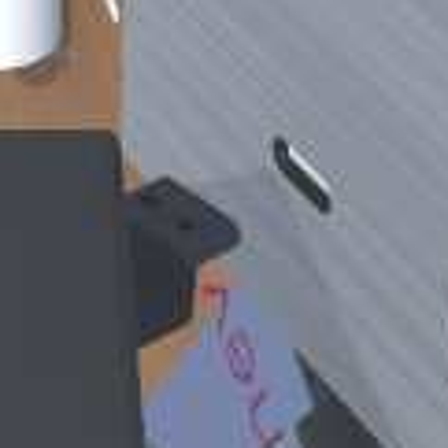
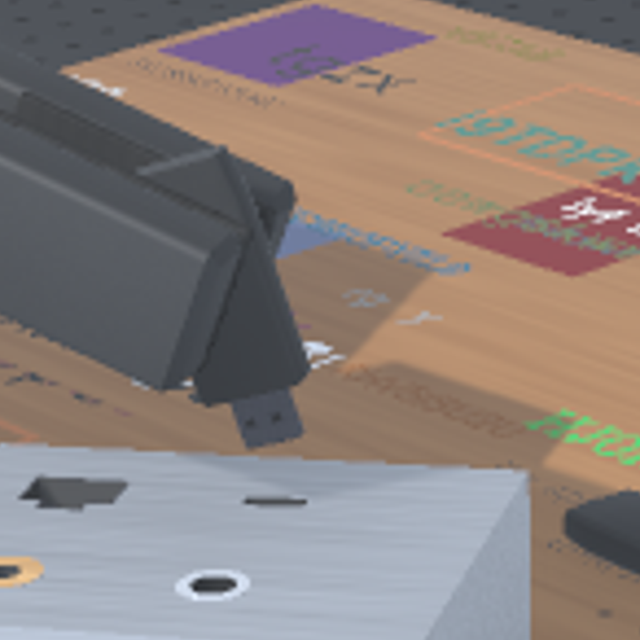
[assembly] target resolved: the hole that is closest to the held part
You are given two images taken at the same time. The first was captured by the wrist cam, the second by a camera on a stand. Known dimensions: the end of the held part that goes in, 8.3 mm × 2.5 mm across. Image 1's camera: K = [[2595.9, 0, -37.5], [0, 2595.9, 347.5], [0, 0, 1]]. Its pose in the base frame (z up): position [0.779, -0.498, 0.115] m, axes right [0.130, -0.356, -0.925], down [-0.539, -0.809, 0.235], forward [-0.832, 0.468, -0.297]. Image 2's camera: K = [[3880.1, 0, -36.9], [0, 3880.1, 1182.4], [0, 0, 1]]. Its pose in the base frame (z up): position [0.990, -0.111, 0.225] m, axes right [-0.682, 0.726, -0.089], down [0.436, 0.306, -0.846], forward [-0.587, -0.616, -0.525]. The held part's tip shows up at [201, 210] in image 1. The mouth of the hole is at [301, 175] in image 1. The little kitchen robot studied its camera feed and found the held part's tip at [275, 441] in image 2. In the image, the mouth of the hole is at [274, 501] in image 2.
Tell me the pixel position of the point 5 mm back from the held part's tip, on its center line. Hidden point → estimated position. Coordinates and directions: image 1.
[148, 236]
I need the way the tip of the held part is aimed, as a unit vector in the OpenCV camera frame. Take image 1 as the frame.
[0.77, -0.38, 0.51]
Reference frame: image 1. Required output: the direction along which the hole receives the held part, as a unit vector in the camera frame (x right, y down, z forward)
[0.93, -0.24, 0.30]
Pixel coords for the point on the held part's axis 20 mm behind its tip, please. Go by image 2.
[222, 292]
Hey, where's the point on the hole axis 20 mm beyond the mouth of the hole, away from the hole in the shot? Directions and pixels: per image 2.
[267, 350]
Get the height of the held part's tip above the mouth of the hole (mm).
8
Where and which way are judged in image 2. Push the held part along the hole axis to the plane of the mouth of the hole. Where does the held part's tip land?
[278, 498]
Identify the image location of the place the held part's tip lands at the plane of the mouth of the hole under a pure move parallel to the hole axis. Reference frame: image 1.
[299, 186]
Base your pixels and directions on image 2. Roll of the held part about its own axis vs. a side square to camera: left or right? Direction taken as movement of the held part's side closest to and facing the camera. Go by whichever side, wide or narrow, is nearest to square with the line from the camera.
left
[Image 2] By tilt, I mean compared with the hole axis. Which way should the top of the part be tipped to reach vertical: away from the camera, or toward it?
toward
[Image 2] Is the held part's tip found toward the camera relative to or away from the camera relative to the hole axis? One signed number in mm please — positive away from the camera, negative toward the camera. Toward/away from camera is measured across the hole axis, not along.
+1
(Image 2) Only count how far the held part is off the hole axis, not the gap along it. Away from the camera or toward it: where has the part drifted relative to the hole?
Away from it
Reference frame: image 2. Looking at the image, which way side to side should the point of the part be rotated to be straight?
Left
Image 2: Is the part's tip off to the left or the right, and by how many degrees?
The right, 16°
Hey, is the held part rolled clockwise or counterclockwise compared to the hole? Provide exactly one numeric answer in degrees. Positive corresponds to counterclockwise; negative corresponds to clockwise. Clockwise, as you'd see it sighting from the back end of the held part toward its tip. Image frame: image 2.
-4
